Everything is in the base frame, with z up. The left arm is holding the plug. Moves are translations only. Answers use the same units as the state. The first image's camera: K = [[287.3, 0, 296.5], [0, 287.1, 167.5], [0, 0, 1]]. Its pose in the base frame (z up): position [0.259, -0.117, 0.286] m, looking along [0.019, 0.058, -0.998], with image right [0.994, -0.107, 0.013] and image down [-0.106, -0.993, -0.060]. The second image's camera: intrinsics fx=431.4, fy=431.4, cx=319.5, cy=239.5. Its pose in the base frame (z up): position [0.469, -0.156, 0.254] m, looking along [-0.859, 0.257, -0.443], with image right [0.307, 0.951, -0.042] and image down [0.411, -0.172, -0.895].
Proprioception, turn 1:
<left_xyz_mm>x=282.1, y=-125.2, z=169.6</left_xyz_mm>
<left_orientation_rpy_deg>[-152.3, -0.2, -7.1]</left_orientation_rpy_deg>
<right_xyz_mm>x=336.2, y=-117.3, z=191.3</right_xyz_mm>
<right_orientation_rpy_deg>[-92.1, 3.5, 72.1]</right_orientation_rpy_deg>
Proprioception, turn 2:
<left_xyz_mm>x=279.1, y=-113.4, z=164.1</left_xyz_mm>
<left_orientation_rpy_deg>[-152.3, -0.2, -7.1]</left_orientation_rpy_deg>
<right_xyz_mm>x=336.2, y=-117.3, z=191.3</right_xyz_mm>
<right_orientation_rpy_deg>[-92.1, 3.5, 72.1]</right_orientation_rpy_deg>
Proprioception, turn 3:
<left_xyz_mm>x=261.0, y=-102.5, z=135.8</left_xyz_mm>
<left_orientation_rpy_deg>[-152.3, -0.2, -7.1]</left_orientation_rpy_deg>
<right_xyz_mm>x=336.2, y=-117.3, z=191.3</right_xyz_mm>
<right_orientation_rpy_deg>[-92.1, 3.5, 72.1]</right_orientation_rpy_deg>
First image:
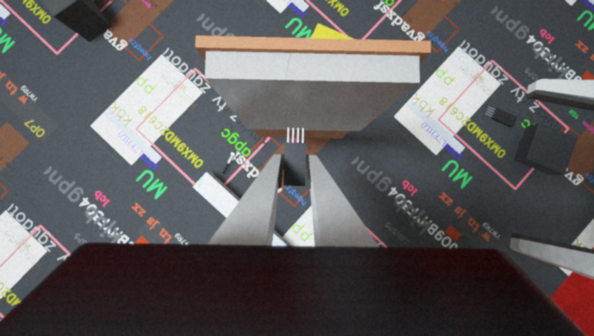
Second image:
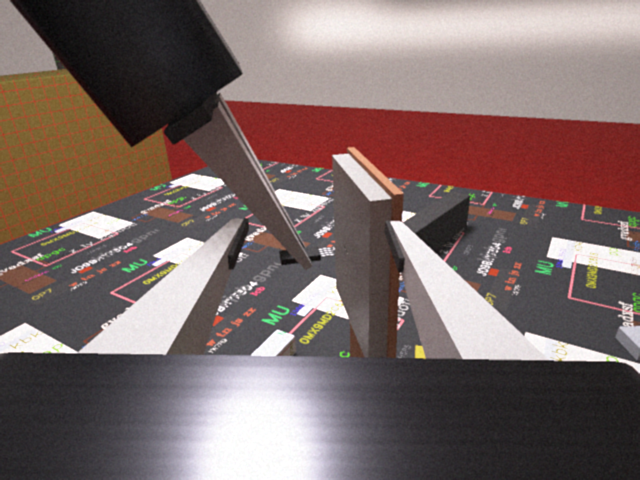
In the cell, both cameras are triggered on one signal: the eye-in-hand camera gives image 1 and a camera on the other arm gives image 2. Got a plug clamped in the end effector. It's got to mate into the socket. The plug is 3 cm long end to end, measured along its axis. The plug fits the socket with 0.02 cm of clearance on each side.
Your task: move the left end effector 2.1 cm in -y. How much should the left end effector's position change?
x=0.0, y=-21.0, z=0.0

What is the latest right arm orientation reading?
[-92.1, 3.5, 72.1]

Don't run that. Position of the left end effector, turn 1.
x=282.1, y=-125.2, z=169.6

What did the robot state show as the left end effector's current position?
x=261.0, y=-102.5, z=135.8
